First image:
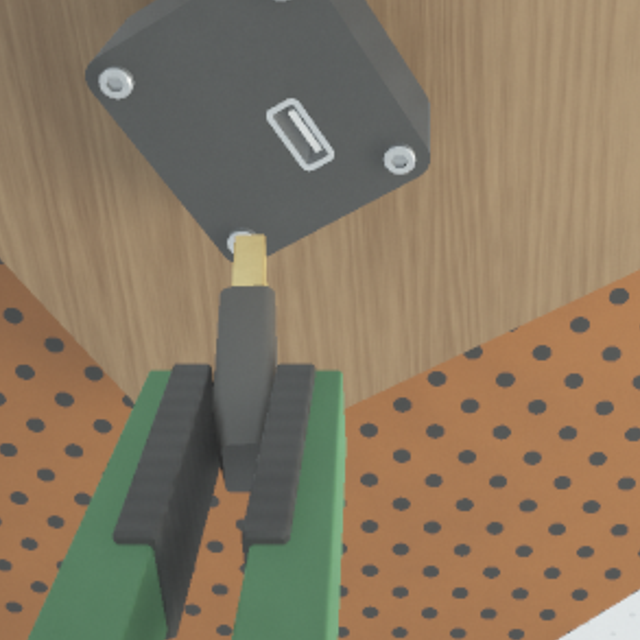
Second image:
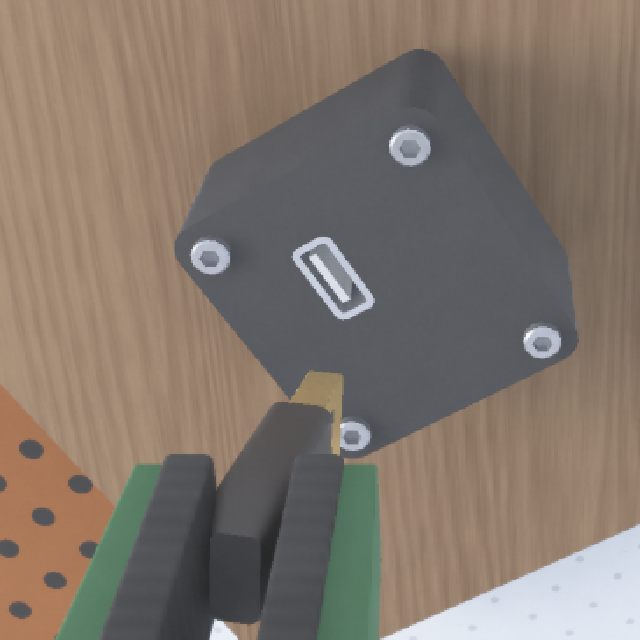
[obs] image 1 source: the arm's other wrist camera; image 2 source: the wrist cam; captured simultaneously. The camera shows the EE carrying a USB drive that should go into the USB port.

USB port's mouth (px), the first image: [300, 135]
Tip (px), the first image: [251, 263]
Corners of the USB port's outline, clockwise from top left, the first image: [271, 115], [292, 103], [329, 154], [308, 166]
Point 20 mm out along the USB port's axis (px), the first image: [287, 185]
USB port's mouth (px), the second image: [333, 278]
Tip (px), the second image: [324, 415]
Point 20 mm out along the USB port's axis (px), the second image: [318, 350]
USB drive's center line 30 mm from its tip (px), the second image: [255, 541]
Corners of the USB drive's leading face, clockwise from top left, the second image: [308, 369], [343, 373], [340, 459], [305, 455]
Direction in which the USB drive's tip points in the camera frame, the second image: [0.12, -0.27, 0.96]
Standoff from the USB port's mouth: 39 mm
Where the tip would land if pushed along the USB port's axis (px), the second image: [353, 261]
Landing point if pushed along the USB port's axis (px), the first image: [284, 150]
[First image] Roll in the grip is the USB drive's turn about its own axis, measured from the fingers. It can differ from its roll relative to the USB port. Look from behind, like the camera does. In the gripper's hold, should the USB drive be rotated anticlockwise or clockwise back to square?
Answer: It should be rotated anticlockwise by 4 degrees.
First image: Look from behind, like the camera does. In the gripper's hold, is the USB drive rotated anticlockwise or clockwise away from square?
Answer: It's rotated clockwise by 4 degrees.
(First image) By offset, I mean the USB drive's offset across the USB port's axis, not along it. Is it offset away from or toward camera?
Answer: Away
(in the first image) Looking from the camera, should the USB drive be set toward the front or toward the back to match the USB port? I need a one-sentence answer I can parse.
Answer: It should be set toward the front.
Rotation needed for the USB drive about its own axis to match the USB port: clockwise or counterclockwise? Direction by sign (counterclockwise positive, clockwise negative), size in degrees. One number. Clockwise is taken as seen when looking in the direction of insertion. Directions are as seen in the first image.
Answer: 34
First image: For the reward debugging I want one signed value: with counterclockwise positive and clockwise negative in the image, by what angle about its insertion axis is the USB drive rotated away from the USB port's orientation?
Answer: -34°
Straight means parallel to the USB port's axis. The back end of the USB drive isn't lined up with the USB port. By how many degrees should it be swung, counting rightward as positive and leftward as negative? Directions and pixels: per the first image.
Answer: -10°
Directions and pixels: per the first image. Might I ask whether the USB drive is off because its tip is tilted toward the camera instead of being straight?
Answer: Yes
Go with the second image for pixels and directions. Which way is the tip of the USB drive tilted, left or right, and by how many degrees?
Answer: Right, 9 degrees
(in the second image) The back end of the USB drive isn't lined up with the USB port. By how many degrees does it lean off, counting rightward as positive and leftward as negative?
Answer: -9°
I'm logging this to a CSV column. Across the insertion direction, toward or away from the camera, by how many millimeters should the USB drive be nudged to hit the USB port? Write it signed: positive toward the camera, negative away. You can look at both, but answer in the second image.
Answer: -4
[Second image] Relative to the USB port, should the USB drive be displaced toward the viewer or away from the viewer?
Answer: Away from the viewer
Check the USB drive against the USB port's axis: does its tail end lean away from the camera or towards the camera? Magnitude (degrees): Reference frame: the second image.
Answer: Towards, 9°
